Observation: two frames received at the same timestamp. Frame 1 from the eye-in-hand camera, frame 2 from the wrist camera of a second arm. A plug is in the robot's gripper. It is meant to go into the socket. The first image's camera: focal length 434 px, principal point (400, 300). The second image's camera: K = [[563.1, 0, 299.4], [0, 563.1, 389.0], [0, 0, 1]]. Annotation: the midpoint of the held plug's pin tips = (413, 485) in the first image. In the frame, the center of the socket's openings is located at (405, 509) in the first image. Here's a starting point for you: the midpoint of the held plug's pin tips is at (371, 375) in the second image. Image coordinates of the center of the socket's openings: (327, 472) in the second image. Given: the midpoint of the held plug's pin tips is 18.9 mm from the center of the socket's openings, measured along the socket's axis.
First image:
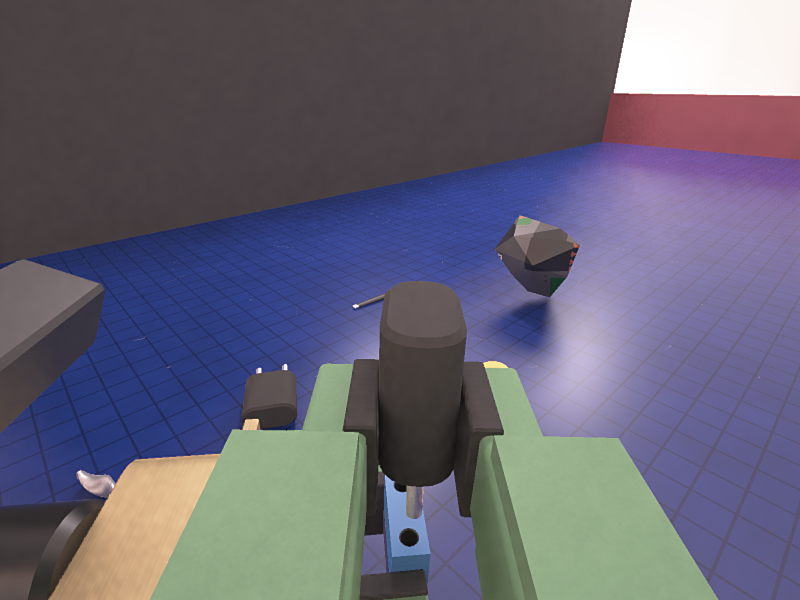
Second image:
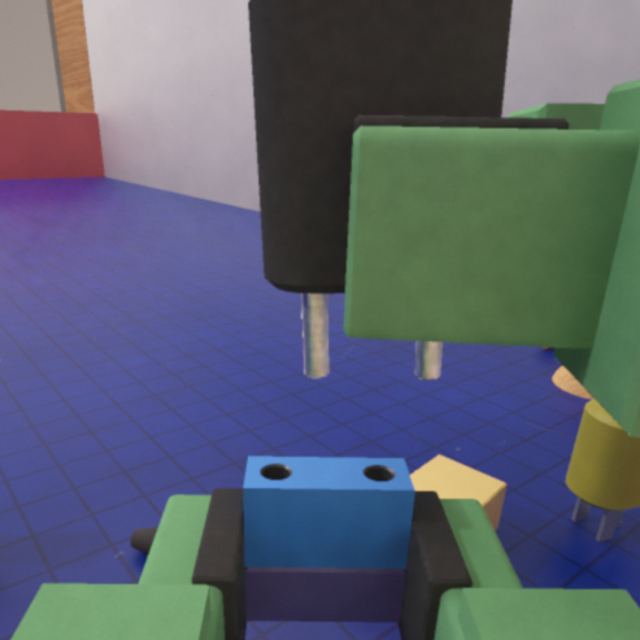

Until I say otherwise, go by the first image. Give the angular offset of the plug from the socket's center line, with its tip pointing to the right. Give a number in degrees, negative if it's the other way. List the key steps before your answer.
Tip at (413, 485)
50 mm back along its center line: (421, 329)
If it were straight, that would be at (423, 334)
The difference has a component of 2.4 px to the left
At about 4.22 px/mm, that's 2.4 / 4.22 = 0.6 mm
Its back end leans asin(0.6 / 50) = 1° that way, so its tip points to the right
=> +1

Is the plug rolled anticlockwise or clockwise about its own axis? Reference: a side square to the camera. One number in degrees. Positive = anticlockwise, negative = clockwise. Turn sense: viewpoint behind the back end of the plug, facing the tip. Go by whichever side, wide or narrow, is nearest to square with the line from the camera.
+2

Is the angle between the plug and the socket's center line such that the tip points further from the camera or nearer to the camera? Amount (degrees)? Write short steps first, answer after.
If it were straight, the plug would be seen about 41° from end-on
It's seen about 44° from end-on
Its back end leans 44 - 41 = 3° further from the camera, so its tip points nearer to the camera
=> nearer, 3 degrees

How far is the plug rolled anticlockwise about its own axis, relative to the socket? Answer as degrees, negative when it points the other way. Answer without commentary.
-8

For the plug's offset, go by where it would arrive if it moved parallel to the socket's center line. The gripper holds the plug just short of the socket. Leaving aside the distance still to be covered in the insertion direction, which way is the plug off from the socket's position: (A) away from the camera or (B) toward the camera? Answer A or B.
B

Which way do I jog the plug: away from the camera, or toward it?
away
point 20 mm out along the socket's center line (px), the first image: (408, 463)
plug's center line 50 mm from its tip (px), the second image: (376, 40)
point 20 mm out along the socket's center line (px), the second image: (332, 371)
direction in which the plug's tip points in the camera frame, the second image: [0.03, 0.92, 0.39]
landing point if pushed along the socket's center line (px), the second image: (364, 470)
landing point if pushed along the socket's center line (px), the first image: (410, 529)

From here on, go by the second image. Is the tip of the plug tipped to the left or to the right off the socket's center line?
right

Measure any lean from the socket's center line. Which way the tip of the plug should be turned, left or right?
It should be turned to the left.
